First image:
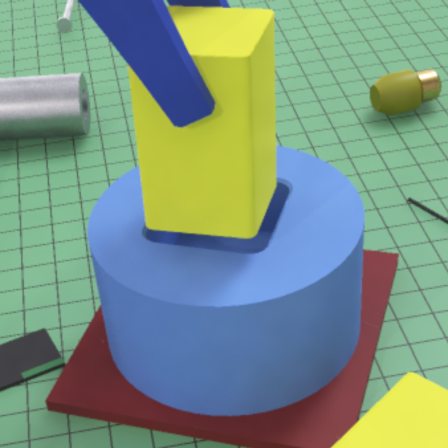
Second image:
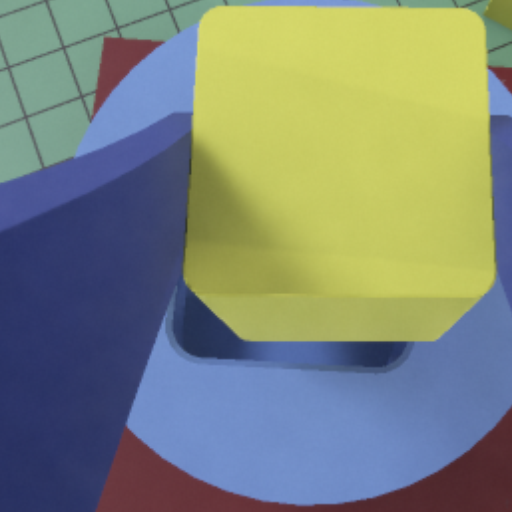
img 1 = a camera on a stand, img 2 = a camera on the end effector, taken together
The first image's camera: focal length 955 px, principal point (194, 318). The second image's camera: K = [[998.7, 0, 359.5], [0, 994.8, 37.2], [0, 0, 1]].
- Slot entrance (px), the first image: (218, 209)
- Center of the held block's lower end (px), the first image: (212, 204)
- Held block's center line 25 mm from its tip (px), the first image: (208, 141)
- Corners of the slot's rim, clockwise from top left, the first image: (179, 169), (293, 181), (262, 253), (140, 238)
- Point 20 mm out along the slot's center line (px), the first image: (214, 162)
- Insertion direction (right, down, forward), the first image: [0.08, 0.74, 0.66]
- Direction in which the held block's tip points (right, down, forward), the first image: [0.07, 0.79, 0.61]
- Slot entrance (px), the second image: (297, 242)
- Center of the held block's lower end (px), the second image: (340, 234)
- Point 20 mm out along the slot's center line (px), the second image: (301, 222)
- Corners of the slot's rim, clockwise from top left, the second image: (194, 124), (414, 139), (408, 368), (168, 355)
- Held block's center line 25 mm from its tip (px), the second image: (340, 206)
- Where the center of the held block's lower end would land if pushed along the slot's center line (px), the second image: (337, 241)
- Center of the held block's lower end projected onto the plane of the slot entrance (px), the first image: (214, 221)
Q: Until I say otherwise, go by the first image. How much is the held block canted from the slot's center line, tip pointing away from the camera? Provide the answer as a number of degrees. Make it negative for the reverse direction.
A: -4
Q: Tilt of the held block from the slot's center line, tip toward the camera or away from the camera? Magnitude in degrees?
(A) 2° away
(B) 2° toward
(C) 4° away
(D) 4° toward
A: D
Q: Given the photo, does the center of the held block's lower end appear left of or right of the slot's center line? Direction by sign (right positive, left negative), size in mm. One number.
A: -2.0
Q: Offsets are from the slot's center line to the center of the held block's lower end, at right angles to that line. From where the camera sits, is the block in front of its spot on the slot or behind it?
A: in front
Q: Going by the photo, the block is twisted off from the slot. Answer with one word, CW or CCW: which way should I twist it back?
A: CW
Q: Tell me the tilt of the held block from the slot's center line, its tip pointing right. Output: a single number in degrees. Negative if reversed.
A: -1
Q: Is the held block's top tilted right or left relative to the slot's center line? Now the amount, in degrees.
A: 1° right
